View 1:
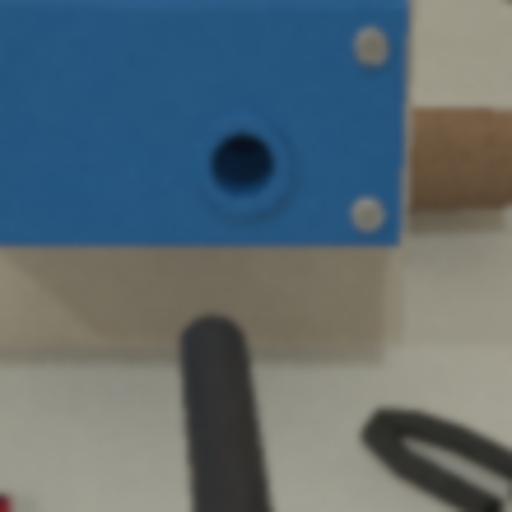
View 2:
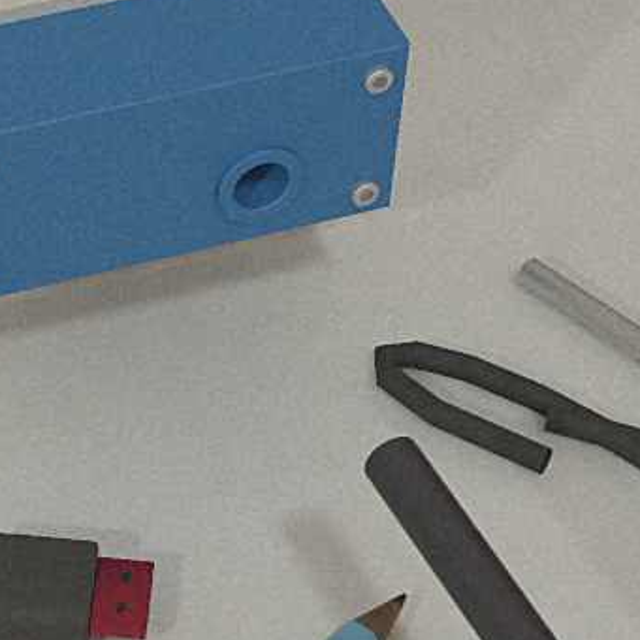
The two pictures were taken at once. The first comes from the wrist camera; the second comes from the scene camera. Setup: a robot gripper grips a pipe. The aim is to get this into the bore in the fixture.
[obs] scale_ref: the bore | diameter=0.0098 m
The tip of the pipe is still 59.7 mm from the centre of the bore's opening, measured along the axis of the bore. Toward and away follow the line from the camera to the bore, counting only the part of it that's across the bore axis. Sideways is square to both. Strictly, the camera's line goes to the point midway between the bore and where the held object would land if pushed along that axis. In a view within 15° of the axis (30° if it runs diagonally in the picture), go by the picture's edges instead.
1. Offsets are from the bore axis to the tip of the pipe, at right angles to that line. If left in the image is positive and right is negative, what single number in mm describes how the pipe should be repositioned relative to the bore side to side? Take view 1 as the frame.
-3.0 mm
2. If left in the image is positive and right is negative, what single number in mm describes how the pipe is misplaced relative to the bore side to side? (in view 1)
+3.0 mm
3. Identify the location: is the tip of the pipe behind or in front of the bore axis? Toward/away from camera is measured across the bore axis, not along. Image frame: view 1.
behind
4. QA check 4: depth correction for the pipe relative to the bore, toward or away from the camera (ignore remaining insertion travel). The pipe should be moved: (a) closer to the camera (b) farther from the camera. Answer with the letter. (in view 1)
a
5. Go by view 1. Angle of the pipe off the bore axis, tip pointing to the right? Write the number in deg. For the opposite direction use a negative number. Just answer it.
-4
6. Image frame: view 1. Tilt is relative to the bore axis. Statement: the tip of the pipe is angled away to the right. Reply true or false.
false
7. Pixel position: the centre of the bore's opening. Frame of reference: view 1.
[243, 167]
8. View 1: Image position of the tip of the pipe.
[213, 348]
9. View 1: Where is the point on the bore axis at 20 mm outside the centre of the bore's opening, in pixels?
[241, 212]
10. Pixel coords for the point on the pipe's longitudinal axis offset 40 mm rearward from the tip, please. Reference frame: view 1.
[230, 495]
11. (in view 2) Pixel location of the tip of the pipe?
[390, 458]
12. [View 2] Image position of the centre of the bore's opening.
[262, 187]
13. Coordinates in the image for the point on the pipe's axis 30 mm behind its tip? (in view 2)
[488, 596]
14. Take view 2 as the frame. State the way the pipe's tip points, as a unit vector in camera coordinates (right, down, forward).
[-0.42, -0.65, 0.64]
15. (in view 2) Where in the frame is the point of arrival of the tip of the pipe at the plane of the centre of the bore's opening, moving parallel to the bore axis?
[242, 207]
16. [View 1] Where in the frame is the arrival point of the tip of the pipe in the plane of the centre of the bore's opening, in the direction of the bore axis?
[222, 190]
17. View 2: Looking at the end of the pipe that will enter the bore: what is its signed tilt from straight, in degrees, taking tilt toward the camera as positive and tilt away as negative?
2°
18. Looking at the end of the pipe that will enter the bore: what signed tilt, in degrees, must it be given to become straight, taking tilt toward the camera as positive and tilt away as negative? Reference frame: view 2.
-2°
